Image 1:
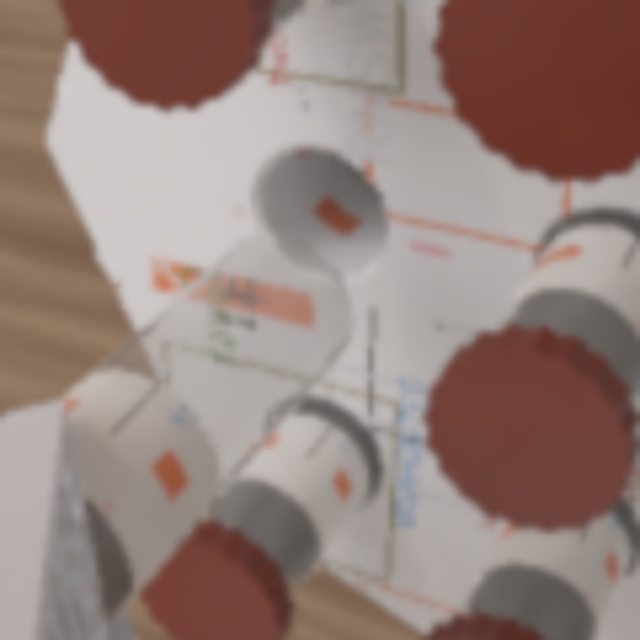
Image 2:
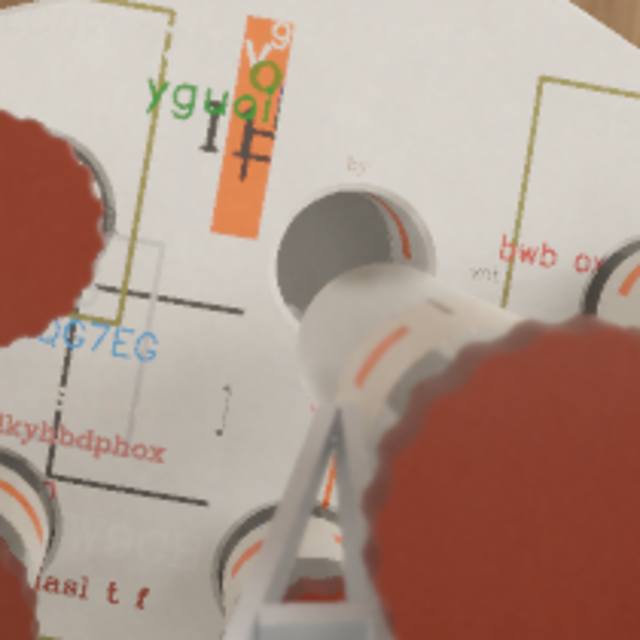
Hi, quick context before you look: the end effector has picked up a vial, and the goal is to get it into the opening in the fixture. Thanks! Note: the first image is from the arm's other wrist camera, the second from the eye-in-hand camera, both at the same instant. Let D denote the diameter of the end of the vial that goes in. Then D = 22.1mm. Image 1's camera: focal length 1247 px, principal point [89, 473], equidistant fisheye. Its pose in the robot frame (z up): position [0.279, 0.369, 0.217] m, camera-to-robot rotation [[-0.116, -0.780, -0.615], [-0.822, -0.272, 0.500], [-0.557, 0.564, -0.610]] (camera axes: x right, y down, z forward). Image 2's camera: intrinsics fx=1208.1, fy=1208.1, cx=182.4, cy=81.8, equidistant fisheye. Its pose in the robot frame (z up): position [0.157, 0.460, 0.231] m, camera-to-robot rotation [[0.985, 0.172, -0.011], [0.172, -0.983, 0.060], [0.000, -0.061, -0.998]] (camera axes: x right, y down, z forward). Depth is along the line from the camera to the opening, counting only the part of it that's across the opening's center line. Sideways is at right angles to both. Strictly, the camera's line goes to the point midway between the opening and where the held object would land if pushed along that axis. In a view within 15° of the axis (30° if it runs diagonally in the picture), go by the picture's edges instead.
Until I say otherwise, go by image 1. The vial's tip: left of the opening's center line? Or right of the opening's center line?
right

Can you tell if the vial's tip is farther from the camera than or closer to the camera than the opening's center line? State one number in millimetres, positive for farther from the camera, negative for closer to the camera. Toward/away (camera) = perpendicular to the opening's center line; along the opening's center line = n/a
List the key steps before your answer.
Leading end at [286, 300], opening at [320, 216]
Gap along the axis ≈ 27.8 mm
Pushed straight in, it lands at [363, 219]
Its miss has a component of 28.2 px closer to the camera
Scale that way ≈ 4.94 px/mm
Offset = 28.2 / 4.94 = 5.7 mm
So: -5.7

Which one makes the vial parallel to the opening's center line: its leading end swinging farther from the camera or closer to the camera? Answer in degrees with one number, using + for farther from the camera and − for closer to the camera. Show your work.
If it were straight, the vial would be seen about 40° from end-on
It's seen about 40° from end-on
Its tail end leans 40 - 40 = 0°
So: 0
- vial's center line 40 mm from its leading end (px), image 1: [139, 452]
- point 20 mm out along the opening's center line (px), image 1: [264, 271]
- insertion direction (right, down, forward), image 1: [0.56, -0.56, 0.61]
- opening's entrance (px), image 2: [353, 267]
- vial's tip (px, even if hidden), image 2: [380, 347]
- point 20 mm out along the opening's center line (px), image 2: [374, 281]
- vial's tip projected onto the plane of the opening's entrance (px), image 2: [351, 319]

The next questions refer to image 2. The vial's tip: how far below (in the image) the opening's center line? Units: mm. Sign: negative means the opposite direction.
7.8

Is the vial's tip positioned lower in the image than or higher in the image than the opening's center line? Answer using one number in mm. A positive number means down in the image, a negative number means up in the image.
7.8

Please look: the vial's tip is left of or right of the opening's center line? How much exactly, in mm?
left, 0.3 mm
